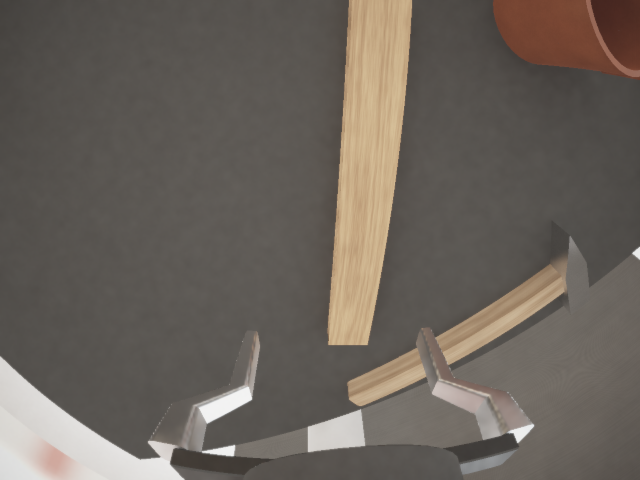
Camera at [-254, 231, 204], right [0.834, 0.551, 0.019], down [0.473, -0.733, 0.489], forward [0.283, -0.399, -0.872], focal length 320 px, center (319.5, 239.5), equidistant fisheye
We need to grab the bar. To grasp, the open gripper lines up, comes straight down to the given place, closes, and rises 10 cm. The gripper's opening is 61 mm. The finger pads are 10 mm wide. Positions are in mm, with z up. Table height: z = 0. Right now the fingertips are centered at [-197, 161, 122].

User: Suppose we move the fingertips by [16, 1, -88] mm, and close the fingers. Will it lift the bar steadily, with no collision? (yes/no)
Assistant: no
